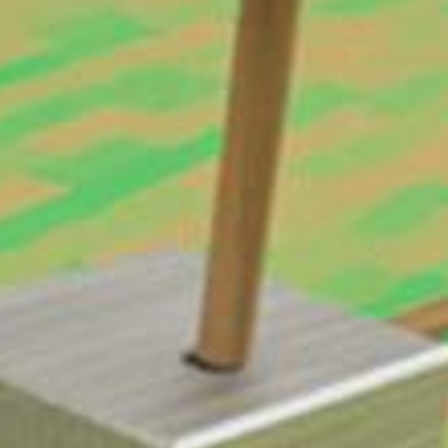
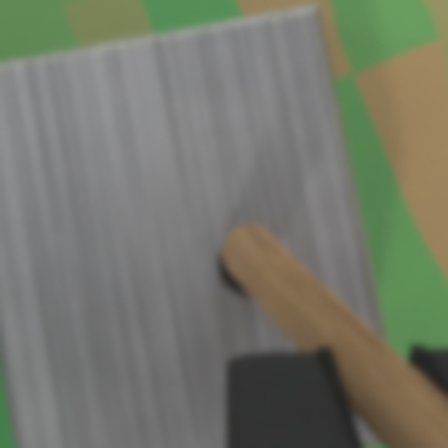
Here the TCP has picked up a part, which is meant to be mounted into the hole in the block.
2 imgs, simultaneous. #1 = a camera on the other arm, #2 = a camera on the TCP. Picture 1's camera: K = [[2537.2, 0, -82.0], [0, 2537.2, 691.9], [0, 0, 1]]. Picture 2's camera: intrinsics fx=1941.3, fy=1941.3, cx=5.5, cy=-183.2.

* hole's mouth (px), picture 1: [213, 359]
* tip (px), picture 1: [223, 351]
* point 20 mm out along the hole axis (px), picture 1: [244, 122]
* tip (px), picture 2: [249, 251]
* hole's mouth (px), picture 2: [249, 264]
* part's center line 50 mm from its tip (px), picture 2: [421, 429]
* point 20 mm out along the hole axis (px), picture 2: [265, 287]
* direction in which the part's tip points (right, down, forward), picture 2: [-0.08, 0.01, 1.00]
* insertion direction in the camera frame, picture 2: [0.06, 0.14, 0.99]
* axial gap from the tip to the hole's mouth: 0.06 cm
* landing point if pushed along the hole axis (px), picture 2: [248, 251]
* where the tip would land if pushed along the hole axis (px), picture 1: [223, 357]
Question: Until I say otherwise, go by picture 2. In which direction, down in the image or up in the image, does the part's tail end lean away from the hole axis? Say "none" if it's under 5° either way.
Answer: down
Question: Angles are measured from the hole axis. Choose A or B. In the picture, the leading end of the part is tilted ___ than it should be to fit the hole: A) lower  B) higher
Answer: B
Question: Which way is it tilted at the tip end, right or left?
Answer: left
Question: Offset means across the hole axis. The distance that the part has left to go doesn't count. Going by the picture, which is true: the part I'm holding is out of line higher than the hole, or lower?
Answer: higher
